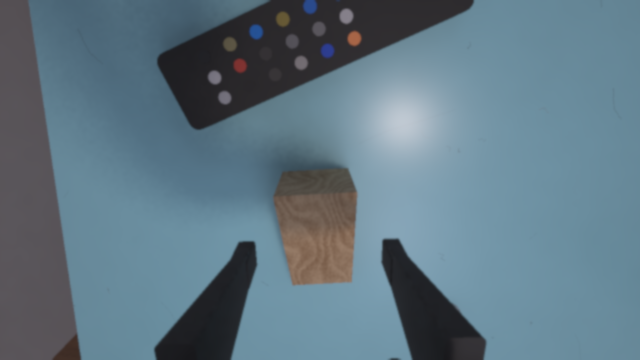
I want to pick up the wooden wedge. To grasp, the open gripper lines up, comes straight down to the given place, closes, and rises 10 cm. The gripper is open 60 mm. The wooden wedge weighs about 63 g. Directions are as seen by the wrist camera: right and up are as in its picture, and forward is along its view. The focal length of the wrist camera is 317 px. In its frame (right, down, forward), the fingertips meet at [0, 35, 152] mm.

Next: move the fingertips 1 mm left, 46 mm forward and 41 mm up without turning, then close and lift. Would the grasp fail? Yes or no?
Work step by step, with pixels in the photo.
Open fingertips: [269, 170] and [365, 168]
Their height above the table: 16 mm
Way in: clear.
The fingers overlap it by 34 mm from their tips.
Width at the pads: 44 mm
Once gripped, the pads press on it head-on.
Weight: about 63 g
Center of mass: [318, 222], 31 mm horizontally from the middle of where it's gripped
The pads can hold that.
Answer: No

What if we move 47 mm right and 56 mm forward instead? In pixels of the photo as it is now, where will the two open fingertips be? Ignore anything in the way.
[346, 233] and [437, 231]

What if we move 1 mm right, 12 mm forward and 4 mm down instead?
[263, 255] and [379, 253]

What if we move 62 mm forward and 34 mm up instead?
[274, 182] and [363, 181]

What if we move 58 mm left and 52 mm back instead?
[38, 292] and [229, 288]
